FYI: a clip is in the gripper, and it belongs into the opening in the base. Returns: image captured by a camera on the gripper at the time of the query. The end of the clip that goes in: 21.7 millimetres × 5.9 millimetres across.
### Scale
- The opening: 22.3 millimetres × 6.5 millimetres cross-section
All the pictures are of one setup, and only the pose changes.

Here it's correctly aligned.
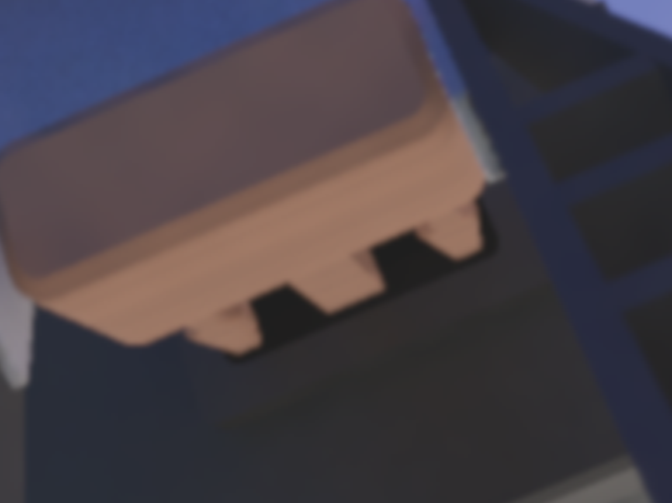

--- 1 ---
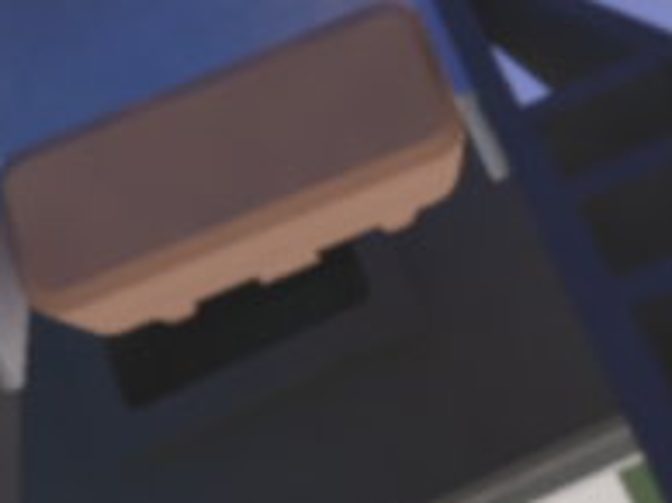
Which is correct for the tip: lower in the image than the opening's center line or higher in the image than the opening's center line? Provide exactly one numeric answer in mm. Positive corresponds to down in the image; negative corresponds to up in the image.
-4.4

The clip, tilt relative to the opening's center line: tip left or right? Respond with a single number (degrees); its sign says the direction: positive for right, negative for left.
-7.1

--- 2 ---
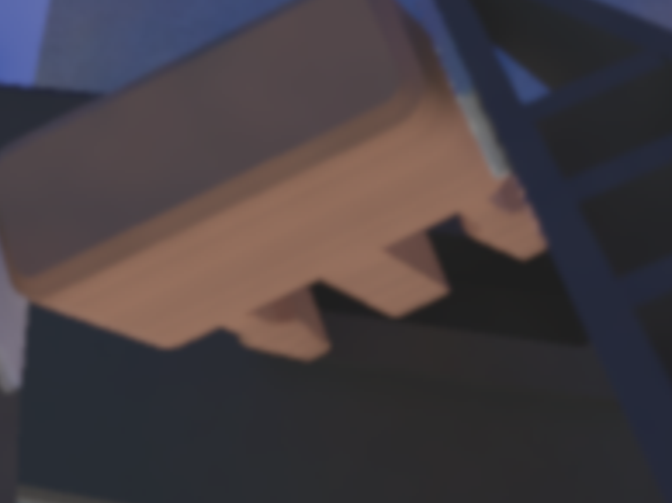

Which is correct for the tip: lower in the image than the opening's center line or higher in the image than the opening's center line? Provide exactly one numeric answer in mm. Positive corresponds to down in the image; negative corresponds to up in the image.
-0.8

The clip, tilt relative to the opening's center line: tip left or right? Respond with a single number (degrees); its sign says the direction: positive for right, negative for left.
8.6

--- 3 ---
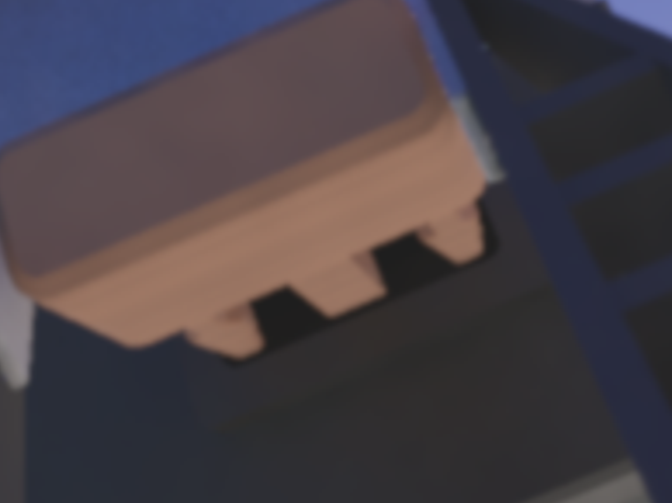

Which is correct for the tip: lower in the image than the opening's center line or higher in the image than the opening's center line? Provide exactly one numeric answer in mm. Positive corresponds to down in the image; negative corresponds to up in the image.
0.0

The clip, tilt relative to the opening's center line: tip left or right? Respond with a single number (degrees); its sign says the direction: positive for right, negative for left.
0.2

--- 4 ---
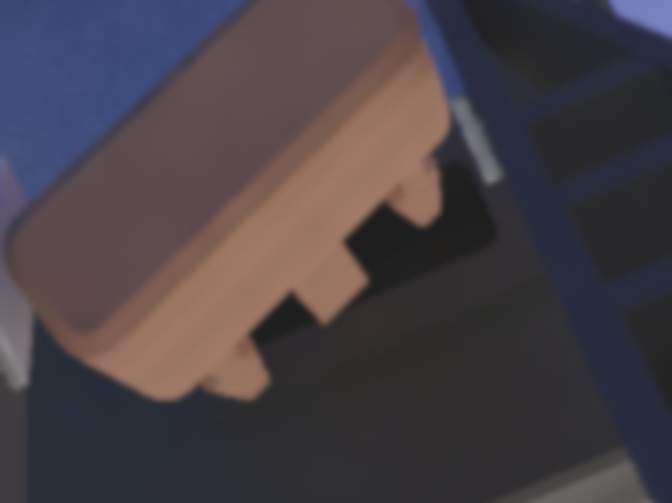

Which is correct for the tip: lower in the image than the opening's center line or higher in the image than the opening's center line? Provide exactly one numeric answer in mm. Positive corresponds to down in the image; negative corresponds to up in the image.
1.1

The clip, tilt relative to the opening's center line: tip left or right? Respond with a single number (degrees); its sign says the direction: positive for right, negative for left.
-2.7
